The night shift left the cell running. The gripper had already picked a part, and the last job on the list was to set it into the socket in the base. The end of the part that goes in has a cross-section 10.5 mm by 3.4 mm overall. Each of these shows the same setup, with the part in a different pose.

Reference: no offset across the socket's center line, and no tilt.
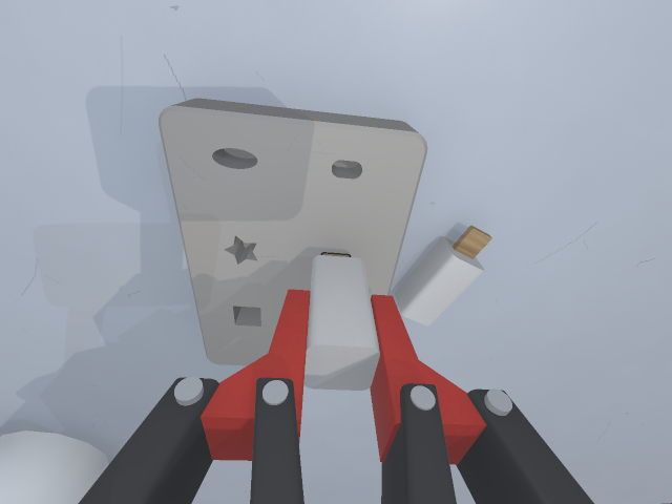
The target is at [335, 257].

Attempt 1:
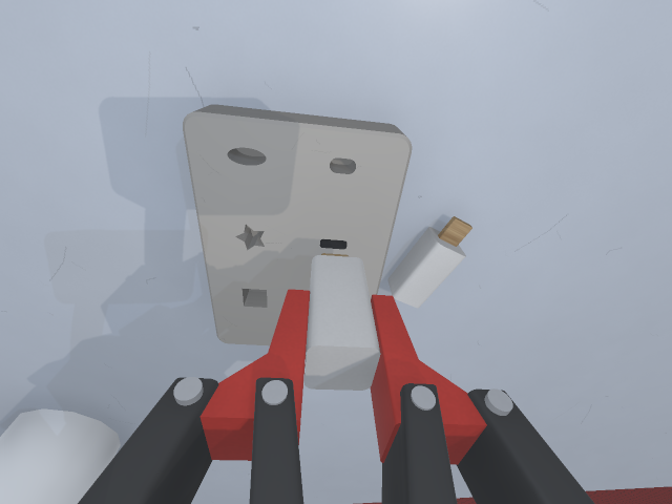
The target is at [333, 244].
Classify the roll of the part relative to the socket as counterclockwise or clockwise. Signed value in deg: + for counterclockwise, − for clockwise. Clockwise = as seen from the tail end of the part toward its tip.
0.0
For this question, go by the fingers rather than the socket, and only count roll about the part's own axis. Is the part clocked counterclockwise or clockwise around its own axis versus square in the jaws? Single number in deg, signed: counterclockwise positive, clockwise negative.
0.0
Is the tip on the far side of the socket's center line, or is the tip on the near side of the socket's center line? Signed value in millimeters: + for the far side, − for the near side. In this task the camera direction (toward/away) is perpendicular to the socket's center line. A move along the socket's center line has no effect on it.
-4
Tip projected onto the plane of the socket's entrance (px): [333, 236]
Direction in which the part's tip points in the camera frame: [-0.03, -0.56, 0.83]
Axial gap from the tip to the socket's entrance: 16 mm

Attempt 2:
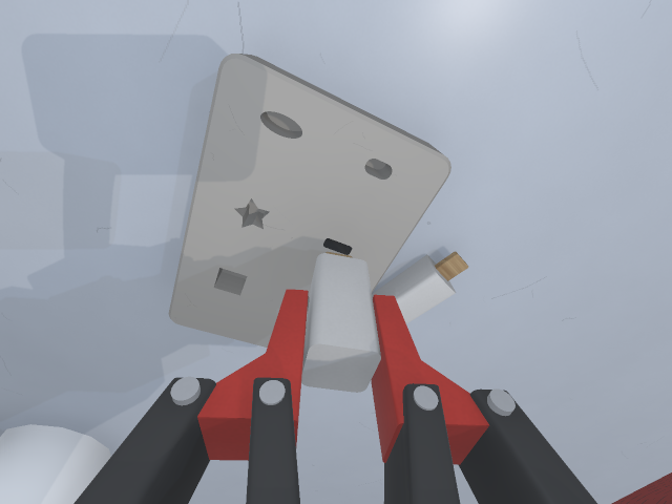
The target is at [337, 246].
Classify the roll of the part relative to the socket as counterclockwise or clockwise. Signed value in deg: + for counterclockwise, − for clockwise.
11.8
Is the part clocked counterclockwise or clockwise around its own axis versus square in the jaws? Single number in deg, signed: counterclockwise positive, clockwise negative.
-6.3
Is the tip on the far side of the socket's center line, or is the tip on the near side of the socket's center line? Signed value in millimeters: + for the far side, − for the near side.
0
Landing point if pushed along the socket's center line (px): [337, 247]
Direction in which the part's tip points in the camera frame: [0.00, -0.56, 0.83]
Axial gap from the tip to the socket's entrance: 7 mm

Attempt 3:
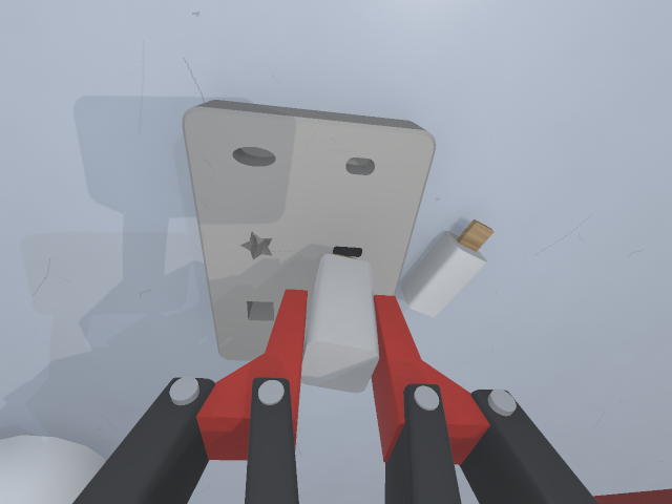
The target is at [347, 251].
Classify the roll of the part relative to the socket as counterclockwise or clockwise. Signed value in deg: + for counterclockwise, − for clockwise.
-6.3
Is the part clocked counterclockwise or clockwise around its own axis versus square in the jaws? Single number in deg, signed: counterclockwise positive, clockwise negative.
-6.2
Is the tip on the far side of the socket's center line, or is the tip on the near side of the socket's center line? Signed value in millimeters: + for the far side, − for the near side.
0
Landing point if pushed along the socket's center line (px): [342, 251]
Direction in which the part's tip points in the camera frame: [0.05, -0.54, 0.84]
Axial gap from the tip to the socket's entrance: 5 mm

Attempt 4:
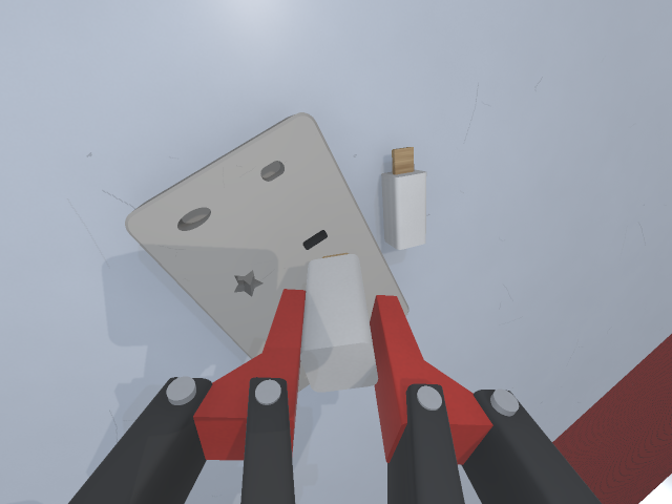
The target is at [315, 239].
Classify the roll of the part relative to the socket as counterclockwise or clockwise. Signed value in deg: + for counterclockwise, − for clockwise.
-16.4
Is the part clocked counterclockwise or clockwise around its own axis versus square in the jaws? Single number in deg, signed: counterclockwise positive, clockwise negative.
16.0
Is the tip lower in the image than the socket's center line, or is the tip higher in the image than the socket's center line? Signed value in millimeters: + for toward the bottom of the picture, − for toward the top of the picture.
1
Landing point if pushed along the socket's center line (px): [320, 240]
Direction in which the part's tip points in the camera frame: [-0.03, -0.55, 0.84]
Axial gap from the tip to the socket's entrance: 21 mm

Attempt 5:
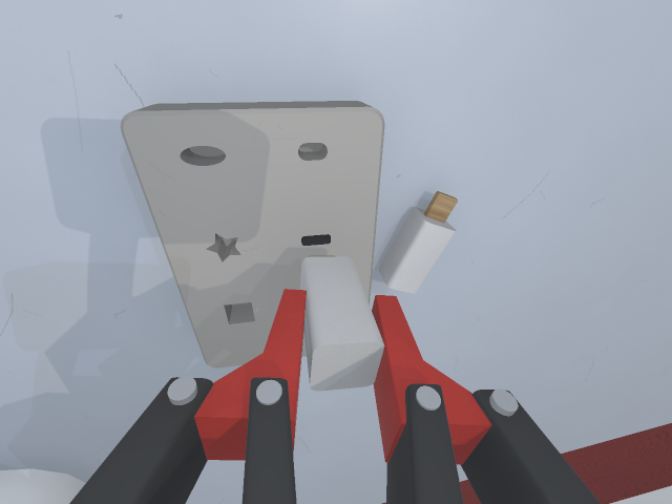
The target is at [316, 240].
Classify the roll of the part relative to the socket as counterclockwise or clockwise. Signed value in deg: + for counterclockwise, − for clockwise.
-5.8
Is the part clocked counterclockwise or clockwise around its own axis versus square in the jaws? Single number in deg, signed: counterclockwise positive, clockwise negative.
0.1
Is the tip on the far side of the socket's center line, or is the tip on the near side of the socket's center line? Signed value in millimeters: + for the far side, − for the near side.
4
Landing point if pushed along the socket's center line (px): [319, 247]
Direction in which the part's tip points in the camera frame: [-0.17, -0.53, 0.83]
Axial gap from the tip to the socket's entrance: 8 mm

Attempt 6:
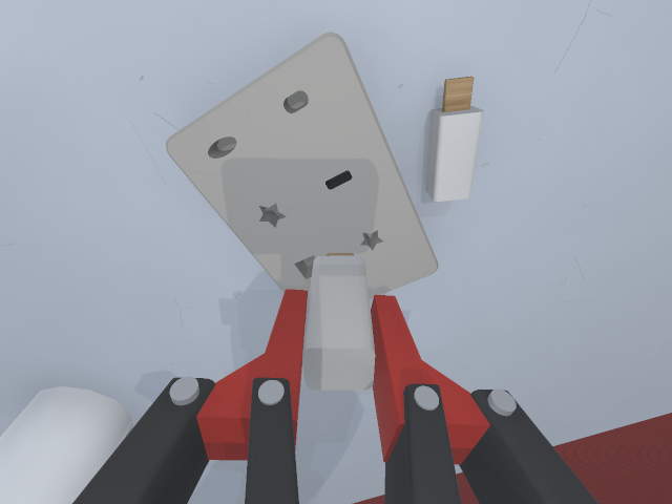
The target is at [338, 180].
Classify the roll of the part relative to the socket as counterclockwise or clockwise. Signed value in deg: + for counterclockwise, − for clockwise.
-26.2
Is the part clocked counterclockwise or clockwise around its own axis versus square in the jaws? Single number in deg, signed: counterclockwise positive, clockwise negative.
8.0
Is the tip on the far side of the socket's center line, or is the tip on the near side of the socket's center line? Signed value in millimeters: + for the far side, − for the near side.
19
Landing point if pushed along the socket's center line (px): [338, 219]
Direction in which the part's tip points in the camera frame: [0.02, -0.57, 0.82]
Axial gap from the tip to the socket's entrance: 30 mm

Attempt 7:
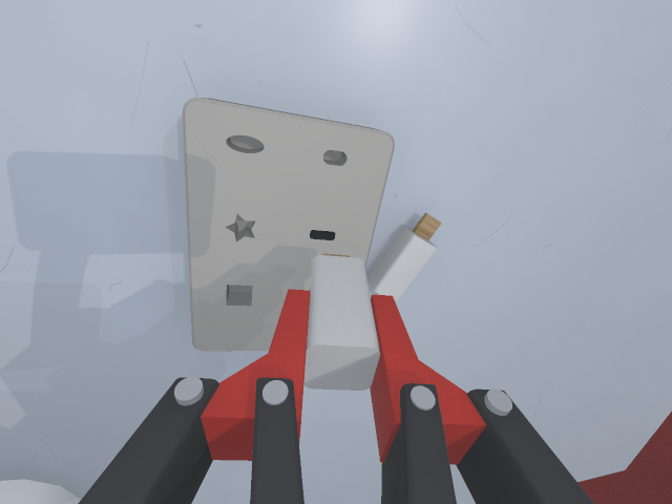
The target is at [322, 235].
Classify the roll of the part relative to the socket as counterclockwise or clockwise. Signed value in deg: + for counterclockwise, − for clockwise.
4.5
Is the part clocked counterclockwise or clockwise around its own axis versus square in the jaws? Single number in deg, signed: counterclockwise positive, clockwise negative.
0.0
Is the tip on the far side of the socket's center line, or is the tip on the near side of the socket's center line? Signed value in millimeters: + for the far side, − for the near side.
0
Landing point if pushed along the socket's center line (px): [325, 233]
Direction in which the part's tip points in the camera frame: [-0.03, -0.55, 0.84]
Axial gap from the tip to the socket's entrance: 24 mm
